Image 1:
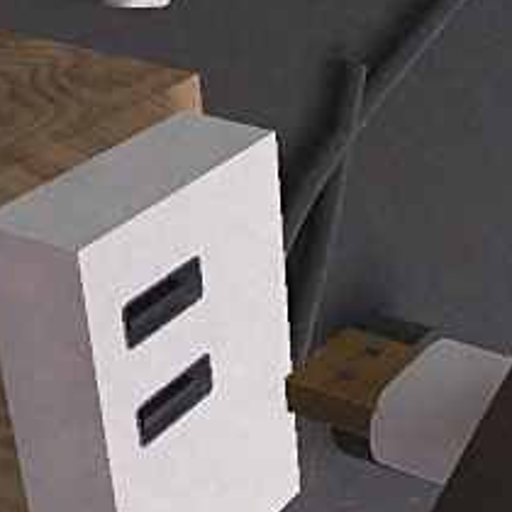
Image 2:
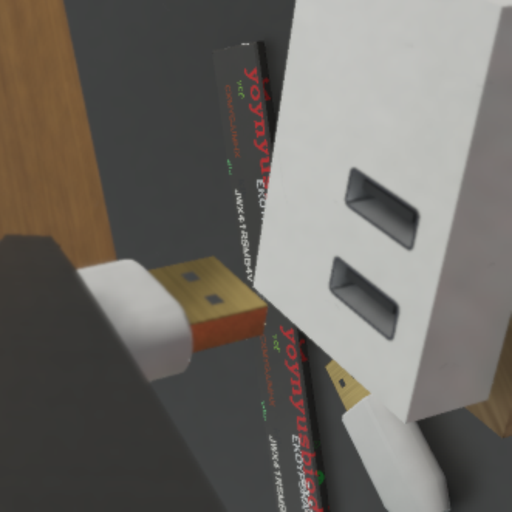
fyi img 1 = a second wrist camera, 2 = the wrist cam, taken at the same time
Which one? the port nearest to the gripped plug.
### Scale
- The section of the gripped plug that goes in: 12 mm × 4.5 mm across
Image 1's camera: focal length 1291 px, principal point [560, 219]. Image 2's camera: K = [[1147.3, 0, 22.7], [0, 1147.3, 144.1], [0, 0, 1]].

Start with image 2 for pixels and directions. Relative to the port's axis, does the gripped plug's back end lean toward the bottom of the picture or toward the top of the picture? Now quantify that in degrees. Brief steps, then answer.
Tip at [238, 294]
10 mm back along its center line: [170, 310]
If it were straight, that would be at [169, 309]
The difference has a component of 1.0 px toward the bottom of the picture
At about 8.34 px/mm, that's 1.0 / 8.34 = 0.1 mm
Its back end leans asin(0.1 / 10) = 1° that way, so its tip points toward the top of the picture
=> Down, 1 deg
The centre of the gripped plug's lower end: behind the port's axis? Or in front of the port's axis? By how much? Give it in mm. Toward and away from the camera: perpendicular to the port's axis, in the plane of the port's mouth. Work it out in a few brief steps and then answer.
Image 2: tip at [238, 294], port at [362, 297]
Image 1: tip at [316, 367], port at [164, 301]
Let g be the gap along the axis, d the offset away from image 2's camera, and s the offset downward in image 2
s ≈ -3.9 mm
In image 2 it looks 14.4 mm out along the axis: 0.8 g + 0.6 d + 0.01 s = 14.4
In image 1 it looks 2.2 mm across the axis (down is positive): -0.98 d - 0.22 s = 2.2
Solving: g = 19.1 mm, d = -1.4 mm
=> In front, 1.4 mm
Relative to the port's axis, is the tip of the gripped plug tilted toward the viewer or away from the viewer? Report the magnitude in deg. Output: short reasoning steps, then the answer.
If it were straight, the gripped plug would be seen about 59° from end-on
It's seen about 58° from end-on
Its back end leans 59 - 58 = 1° toward the viewer, so its tip points away from the viewer
=> Away, 1 deg
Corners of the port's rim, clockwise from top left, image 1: [124, 308], [197, 258], [200, 295], [129, 347]
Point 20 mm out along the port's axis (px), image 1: [314, 346]
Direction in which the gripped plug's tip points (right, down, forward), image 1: [-0.91, -0.23, 0.35]
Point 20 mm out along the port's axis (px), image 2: [234, 327]
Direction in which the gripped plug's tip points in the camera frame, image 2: [0.91, -0.15, 0.39]
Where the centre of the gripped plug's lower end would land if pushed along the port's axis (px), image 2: [361, 266]
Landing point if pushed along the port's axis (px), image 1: [175, 324]
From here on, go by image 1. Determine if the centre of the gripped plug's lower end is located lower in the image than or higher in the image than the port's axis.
Lower
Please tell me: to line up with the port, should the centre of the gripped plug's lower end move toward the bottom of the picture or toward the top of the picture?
Up
